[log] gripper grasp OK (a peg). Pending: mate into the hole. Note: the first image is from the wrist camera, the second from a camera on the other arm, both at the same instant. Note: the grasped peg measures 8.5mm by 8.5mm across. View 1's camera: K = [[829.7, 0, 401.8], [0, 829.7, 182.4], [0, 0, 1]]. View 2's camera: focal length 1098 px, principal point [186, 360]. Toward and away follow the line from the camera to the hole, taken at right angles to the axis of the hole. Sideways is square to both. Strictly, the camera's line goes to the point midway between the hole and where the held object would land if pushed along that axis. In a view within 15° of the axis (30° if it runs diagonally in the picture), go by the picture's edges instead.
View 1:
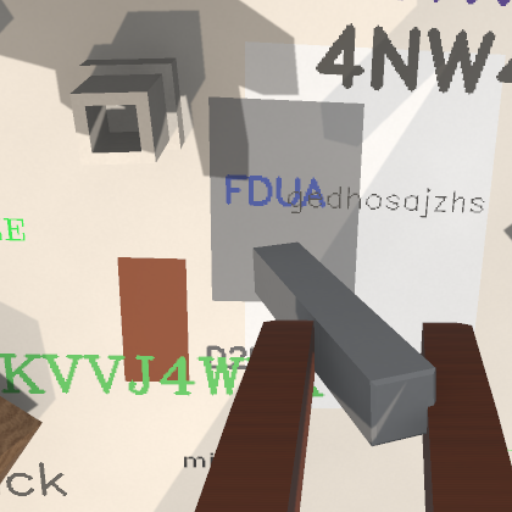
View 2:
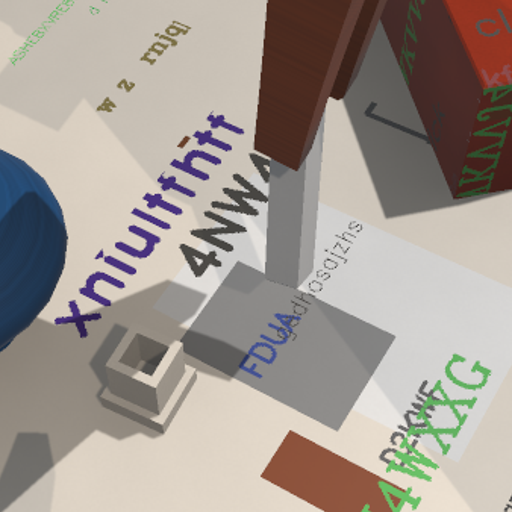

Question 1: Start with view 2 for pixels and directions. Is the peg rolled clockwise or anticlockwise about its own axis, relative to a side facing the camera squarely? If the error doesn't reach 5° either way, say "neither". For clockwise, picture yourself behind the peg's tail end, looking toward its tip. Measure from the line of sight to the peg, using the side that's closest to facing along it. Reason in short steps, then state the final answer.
Across its tip, its midline runs from [274, 272] to [303, 280]
Square to the camera, that would run from [272, 275] to [304, 277]
So it's rolled about 24° clockwise
Answer: clockwise

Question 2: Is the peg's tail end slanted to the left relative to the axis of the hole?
no

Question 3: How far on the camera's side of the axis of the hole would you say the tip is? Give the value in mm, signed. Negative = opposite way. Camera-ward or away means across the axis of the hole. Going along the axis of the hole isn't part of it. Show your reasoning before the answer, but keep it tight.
View 2: tip at [288, 276], hole at [144, 354]
View 1: tip at [275, 266], hole at [113, 129]
Let g be the gap along the axis, d the offset away from view 2's camera, and s the offset to the right in view 2
s ≈ 35.0 mm
In view 2 it looks 13.2 mm out along the axis: 0.52 g + 0.85 d - 0.11 s = 13.2
In view 1 it looks 2.1 mm out along the axis: 0.38 g - 0.88 d + 0.29 s = 2.1
Solving: g = 10.5 mm, d = 13.7 mm
Answer: -13.7

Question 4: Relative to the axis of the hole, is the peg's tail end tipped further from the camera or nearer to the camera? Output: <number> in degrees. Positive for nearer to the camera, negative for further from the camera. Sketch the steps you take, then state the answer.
If it were straight, the peg would be seen about 35° from end-on
It's seen about 56° from end-on
Its tail end leans 56 - 35 = 21° further from the camera, so its tip points nearer to the camera
Answer: -21
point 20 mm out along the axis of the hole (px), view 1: [82, 166]
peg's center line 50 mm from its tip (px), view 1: [375, 375]
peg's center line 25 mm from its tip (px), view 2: [294, 183]
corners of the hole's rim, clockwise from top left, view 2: [136, 332], [169, 347], [151, 376], [118, 361]
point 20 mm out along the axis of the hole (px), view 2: [137, 308]
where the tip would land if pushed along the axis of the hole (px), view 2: [287, 301]
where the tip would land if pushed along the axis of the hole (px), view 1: [279, 242]
